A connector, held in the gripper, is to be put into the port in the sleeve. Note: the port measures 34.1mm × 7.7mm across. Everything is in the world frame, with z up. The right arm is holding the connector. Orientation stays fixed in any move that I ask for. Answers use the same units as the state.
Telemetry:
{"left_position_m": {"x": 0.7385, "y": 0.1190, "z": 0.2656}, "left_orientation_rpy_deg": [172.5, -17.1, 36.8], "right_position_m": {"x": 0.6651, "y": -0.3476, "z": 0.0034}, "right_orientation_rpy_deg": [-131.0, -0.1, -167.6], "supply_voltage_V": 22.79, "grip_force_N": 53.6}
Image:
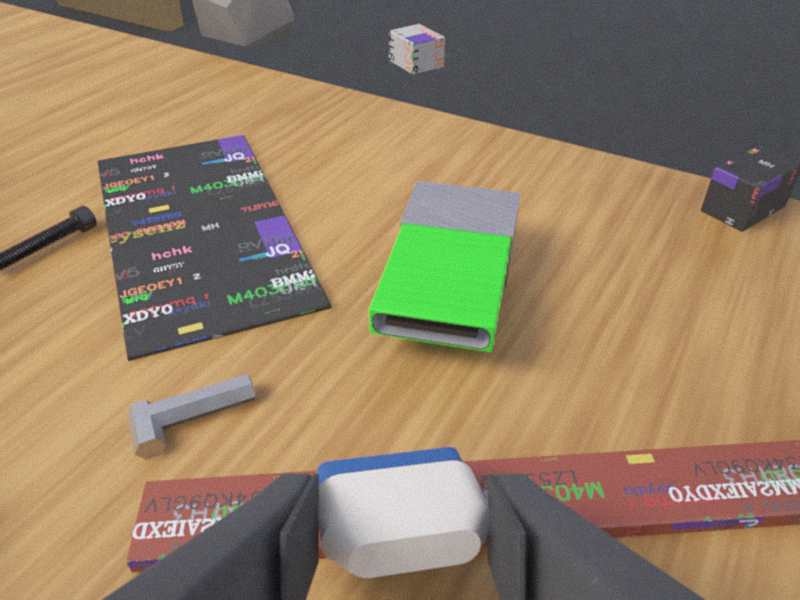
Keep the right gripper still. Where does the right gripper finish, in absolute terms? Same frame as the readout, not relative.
{"x": 0.6651, "y": -0.3476, "z": 0.0034}
